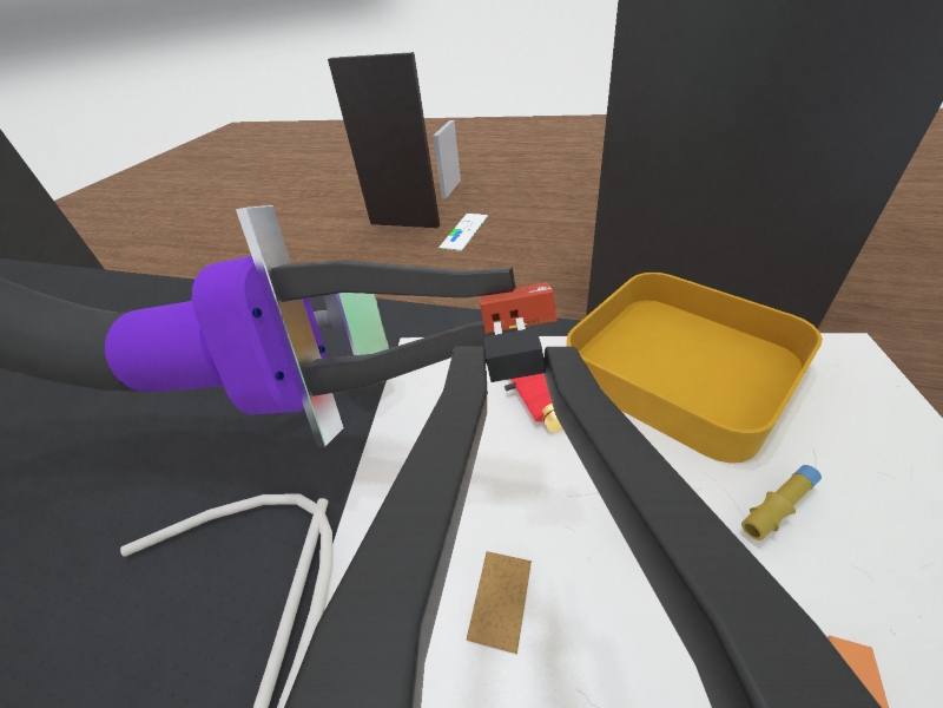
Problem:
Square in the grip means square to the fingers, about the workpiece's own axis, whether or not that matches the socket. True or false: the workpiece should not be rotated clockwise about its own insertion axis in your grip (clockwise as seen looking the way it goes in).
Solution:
False
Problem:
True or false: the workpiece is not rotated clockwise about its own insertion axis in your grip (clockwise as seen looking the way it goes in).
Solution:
True
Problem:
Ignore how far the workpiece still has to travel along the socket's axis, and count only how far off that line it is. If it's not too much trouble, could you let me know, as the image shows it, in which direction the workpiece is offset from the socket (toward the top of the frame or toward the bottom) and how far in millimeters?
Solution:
Toward the top of the frame, 5.5 mm
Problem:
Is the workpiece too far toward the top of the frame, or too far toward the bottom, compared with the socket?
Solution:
Too far toward the top
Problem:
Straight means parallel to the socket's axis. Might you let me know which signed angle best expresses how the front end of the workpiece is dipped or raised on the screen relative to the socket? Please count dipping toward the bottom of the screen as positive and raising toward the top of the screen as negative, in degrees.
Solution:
-10°
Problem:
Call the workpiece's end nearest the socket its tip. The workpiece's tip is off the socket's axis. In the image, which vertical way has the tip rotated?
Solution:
Up
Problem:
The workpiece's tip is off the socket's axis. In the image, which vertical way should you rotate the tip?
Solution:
Down
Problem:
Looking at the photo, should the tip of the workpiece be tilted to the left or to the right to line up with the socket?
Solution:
To the right.
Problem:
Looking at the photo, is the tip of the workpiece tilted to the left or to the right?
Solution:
To the left.
